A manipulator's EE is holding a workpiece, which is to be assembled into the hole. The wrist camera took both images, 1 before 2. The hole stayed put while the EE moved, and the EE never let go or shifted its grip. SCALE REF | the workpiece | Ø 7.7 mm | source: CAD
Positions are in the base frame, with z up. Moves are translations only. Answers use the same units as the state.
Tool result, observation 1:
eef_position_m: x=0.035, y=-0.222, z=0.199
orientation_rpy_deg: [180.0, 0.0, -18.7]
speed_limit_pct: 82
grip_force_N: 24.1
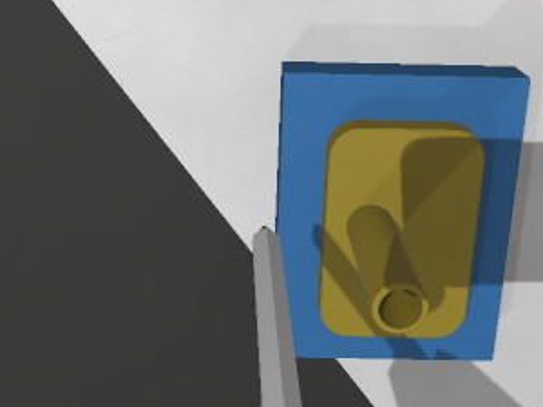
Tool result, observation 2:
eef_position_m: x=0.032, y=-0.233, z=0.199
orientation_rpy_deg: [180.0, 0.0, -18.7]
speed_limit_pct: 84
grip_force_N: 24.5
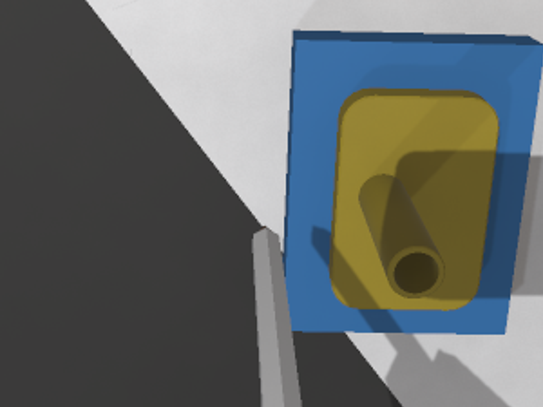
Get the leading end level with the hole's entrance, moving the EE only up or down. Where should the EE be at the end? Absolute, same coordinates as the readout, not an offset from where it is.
x=0.032, y=-0.233, z=0.199
